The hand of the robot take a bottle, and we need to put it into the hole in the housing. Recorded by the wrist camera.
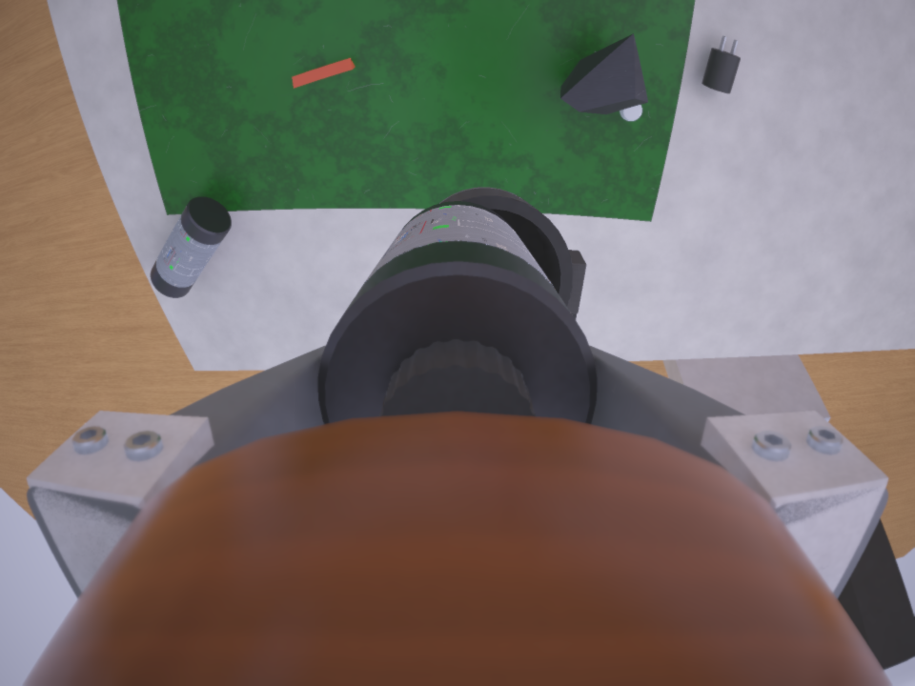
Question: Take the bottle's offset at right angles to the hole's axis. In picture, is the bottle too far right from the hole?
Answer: No

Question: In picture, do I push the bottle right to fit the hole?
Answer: Yes

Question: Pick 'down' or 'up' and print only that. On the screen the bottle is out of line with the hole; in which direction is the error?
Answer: up

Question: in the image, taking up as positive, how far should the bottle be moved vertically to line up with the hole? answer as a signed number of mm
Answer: -5.8 mm
